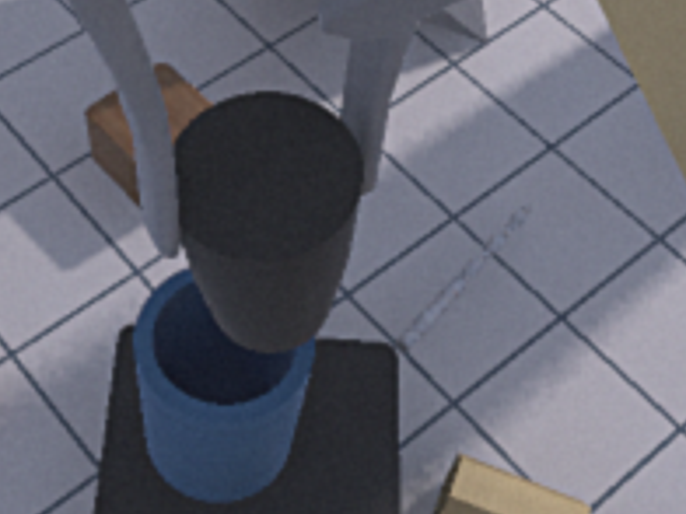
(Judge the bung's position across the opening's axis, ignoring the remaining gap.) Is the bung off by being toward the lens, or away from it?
Away from the lens, 4.4 mm.
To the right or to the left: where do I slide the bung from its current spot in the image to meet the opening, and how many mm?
To the left, 7.7 mm
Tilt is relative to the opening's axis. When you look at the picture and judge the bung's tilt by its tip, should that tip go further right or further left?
The tip should go further left.
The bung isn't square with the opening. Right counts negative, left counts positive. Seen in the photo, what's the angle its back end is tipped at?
5.7°
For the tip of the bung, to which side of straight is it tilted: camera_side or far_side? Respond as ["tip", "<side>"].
["tip", "far_side"]
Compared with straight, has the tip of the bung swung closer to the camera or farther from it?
farther
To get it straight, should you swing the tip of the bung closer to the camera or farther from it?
closer
